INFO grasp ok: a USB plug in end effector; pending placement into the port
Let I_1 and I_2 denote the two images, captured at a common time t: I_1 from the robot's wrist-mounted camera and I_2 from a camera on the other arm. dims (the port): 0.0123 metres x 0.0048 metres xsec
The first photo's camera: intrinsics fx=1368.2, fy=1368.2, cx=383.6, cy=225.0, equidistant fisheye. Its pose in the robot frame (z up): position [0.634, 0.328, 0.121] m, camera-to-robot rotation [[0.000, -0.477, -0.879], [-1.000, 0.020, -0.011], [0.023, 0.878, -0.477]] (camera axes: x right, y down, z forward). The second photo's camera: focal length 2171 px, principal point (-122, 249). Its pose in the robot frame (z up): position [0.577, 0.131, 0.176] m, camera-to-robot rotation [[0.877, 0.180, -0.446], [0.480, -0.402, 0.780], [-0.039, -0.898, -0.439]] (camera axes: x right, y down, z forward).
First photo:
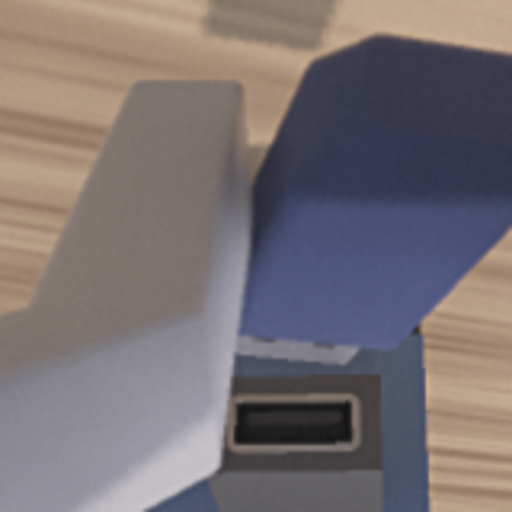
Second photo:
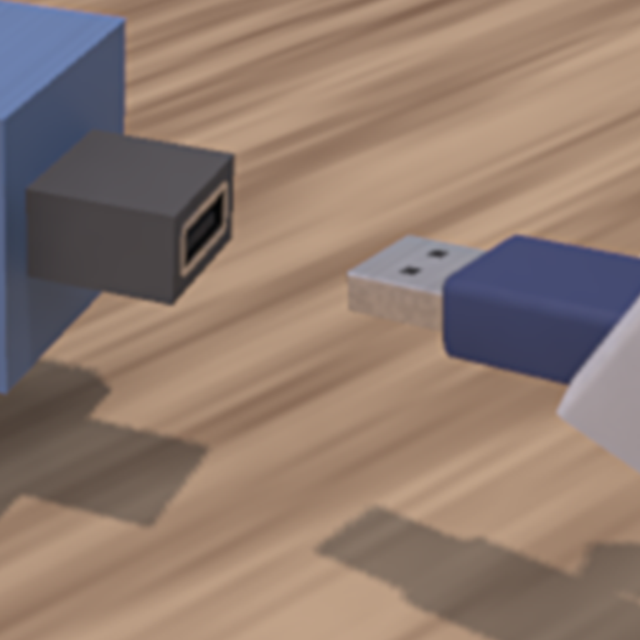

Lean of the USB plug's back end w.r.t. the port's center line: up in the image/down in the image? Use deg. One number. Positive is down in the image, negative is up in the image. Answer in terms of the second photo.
1
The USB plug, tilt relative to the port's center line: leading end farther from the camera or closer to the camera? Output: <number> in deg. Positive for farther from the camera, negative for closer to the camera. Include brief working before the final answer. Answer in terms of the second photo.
If it were straight, the USB plug would be seen about 76° from end-on
It's seen about 60° from end-on
Its back end leans 76 - 60 = 16° closer to the camera, so its leading end points farther from the camera
Answer: 16
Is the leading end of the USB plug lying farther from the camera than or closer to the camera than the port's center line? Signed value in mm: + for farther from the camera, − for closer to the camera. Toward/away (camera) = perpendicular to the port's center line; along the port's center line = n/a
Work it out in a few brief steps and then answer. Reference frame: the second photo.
The second photo: leading end at (377, 272), port at (204, 228)
The first photo: leading end at (283, 335), port at (293, 423)
Let g be the gap along the axis, d the offset away from the second photo's camera, and s the offset downward in the second photo
s ≈ 1.2 mm
In the second photo it looks 18.8 mm out along the axis: 0.95 g + 0.31 d = 18.8
In the first photo it looks 0.4 mm across the axis (right is positive): -0.8 d + 0.6 s = 0.4
Solving: g = 19.7 mm, d = 0.4 mm
Answer: 0.4
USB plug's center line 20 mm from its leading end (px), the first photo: (334, 260)
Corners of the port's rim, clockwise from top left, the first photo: (234, 402), (352, 400), (353, 443), (234, 445)
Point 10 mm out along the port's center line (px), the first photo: (287, 387)
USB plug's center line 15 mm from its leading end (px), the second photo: (505, 299)
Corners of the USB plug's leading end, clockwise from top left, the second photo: (345, 271), (407, 233), (409, 272), (347, 311)
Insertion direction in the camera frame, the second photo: [-0.88, -0.18, 0.45]
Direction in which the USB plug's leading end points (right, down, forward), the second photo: [-0.71, -0.18, 0.68]
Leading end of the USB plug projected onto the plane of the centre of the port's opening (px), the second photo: (203, 239)
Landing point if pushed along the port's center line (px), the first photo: (295, 412)
